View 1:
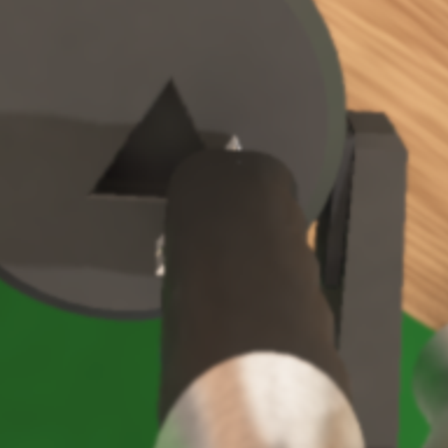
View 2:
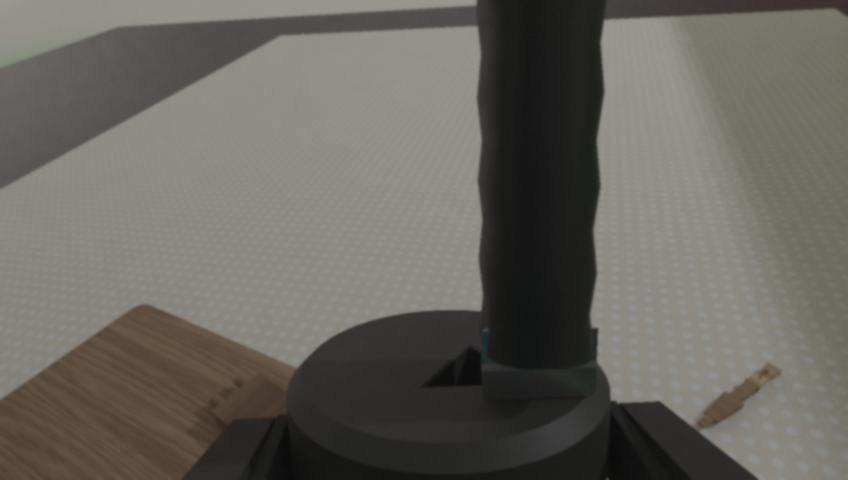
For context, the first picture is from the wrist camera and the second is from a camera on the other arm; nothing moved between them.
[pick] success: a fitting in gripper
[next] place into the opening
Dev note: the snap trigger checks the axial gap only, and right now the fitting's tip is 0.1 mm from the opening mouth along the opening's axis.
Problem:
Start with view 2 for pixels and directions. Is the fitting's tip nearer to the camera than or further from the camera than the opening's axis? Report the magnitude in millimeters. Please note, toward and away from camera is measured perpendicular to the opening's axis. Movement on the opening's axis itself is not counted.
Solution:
nearer, 3.6 mm
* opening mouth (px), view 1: (164, 160)
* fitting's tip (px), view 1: (227, 207)
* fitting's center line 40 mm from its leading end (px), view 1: (248, 397)
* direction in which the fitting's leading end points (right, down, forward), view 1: [-0.02, -0.25, 0.97]
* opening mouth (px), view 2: (475, 369)
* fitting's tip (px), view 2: (532, 382)
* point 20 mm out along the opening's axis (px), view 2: (474, 228)
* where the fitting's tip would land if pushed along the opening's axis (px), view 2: (532, 383)
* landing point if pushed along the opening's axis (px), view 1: (227, 207)
